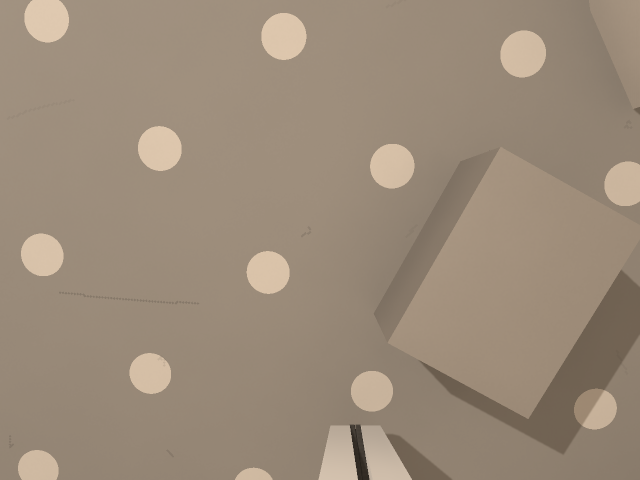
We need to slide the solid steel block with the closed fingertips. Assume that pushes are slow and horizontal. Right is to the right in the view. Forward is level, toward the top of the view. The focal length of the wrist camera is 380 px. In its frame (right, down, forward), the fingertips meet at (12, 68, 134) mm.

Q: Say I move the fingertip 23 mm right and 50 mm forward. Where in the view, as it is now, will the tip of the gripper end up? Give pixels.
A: (423, 294)

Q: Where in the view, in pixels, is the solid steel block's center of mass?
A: (490, 277)

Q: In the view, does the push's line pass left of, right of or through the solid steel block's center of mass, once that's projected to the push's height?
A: Left of it

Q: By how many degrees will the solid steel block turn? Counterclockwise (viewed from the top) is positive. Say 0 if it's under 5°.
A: -12
